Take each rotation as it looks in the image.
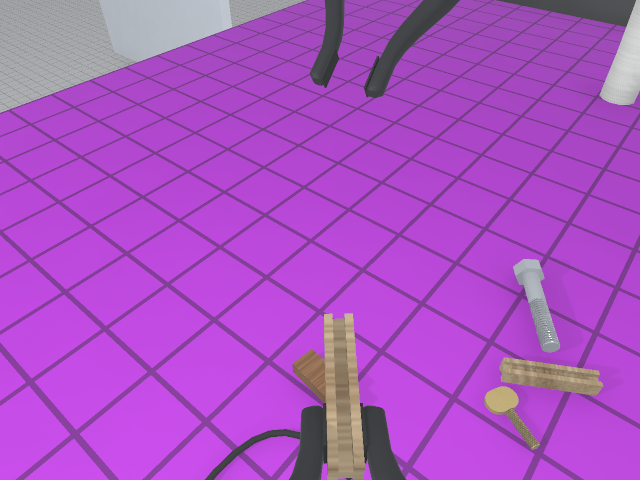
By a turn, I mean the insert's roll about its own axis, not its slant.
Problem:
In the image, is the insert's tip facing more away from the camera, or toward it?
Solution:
Away
